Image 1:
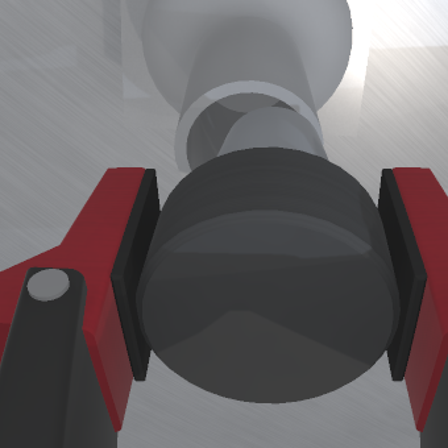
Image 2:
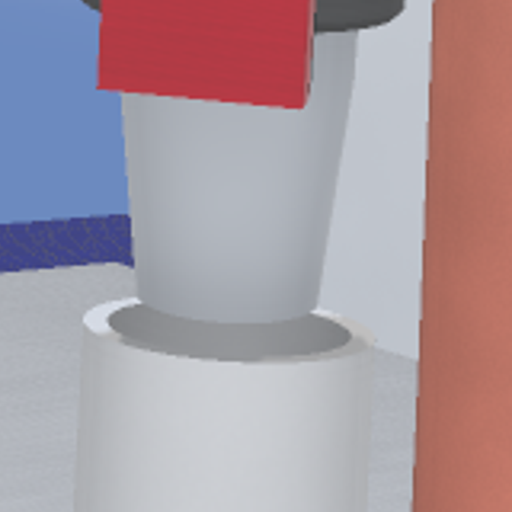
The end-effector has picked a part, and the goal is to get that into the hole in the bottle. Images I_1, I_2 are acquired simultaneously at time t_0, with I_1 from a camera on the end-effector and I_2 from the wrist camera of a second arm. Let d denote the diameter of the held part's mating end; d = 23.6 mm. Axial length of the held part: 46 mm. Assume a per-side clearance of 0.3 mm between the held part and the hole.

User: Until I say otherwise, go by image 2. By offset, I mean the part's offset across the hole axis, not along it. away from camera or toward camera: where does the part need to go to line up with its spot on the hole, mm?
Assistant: toward camera, 4.6 mm
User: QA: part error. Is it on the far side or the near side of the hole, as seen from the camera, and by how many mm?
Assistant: Far side, 4.6 mm
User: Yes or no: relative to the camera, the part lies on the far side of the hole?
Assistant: Yes
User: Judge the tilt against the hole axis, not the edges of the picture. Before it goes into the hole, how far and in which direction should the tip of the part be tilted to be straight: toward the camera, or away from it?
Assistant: 3° toward the camera
